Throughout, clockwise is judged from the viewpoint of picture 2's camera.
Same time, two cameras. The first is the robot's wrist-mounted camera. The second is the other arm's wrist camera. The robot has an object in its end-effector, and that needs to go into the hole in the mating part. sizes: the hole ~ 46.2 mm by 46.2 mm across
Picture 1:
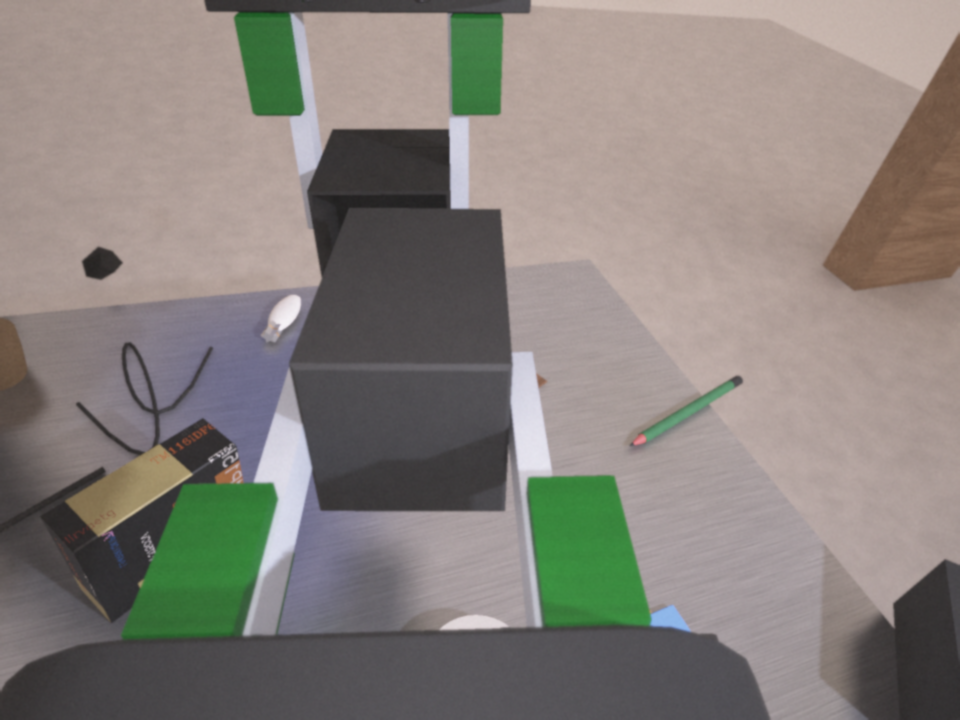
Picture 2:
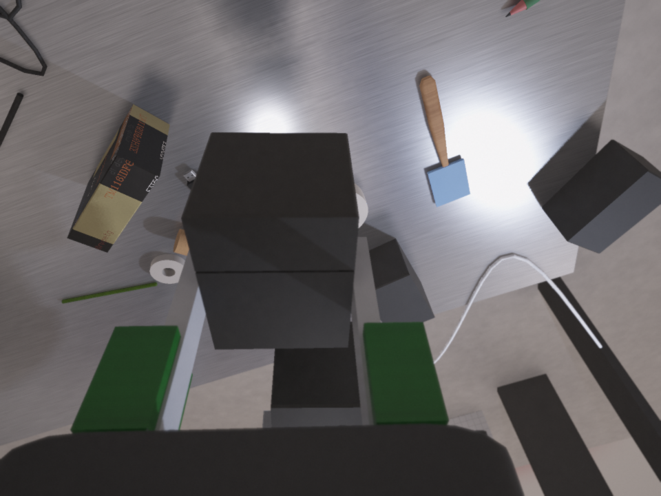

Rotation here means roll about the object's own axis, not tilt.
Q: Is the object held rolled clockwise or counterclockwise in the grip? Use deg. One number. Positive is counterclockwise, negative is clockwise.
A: 0.0
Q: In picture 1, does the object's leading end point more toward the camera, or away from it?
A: Away
